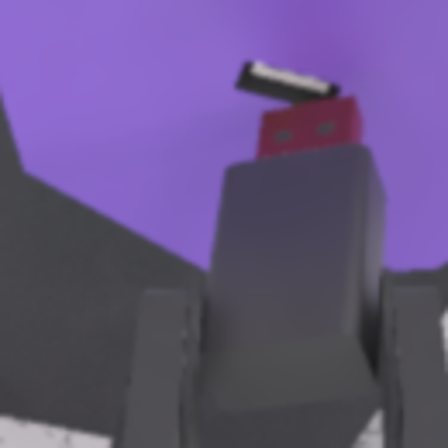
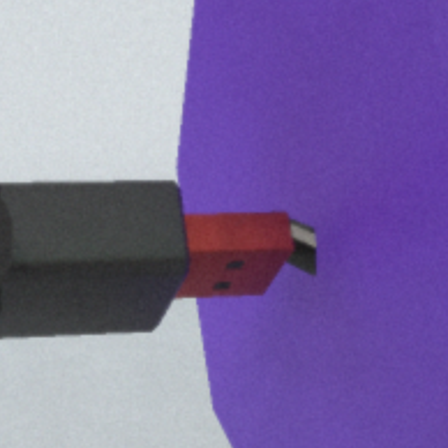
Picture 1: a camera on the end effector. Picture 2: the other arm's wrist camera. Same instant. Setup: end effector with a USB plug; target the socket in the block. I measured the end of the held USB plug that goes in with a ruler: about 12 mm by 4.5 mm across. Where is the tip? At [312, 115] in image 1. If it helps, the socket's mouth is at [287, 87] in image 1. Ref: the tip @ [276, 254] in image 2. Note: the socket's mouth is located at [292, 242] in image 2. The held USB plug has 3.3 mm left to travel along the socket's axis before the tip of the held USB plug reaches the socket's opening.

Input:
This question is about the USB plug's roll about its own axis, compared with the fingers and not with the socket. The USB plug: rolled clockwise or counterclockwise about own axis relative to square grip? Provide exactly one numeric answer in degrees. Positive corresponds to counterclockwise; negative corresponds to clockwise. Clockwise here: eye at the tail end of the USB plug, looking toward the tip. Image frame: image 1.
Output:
+16
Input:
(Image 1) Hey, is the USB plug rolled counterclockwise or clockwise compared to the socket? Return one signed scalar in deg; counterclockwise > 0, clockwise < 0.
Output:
+35
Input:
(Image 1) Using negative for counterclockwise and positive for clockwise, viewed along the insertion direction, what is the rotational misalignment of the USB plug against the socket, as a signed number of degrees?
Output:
-35°
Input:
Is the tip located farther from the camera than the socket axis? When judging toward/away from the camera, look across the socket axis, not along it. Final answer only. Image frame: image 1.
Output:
yes
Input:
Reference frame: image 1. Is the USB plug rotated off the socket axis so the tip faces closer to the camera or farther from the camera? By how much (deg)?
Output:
4° farther
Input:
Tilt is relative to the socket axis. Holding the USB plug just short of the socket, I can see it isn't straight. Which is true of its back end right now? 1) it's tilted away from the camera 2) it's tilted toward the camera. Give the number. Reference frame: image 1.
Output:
2
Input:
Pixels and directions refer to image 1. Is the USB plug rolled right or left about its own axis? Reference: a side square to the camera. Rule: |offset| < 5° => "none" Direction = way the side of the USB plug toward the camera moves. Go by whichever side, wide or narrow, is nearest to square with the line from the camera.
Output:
left
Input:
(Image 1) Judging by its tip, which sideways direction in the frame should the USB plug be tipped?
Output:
Left
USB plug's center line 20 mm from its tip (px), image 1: [300, 230]
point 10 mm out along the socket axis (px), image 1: [284, 146]
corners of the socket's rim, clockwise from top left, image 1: [244, 59], [343, 86], [329, 114], [232, 89]
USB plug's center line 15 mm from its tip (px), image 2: [139, 258]
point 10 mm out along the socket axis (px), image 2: [206, 251]
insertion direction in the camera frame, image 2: [0.93, -0.04, 0.36]
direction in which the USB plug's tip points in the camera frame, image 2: [0.95, 0.02, 0.30]
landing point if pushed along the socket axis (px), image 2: [305, 251]
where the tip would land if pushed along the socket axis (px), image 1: [313, 96]
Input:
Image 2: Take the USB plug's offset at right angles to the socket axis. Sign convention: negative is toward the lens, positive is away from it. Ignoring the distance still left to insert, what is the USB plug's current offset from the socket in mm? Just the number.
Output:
-3.3
